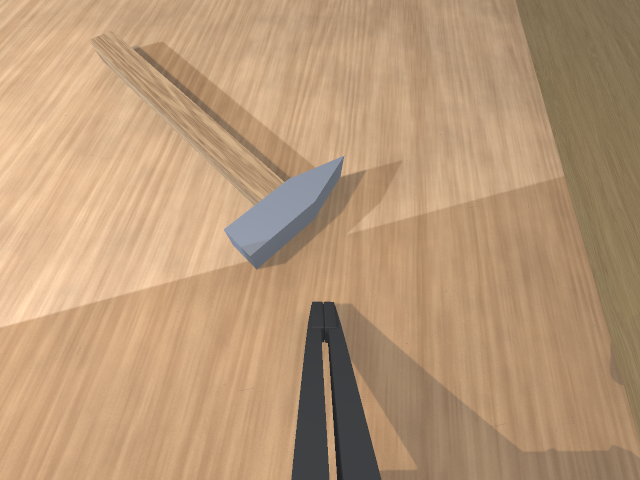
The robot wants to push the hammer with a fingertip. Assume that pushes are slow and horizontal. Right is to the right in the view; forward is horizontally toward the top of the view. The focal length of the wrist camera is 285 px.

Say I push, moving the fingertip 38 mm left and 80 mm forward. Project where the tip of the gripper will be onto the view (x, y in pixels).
(271, 199)

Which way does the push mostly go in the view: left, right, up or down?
up

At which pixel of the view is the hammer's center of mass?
(268, 197)

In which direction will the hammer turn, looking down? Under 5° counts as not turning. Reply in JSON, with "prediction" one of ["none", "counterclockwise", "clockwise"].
{"prediction": "none"}
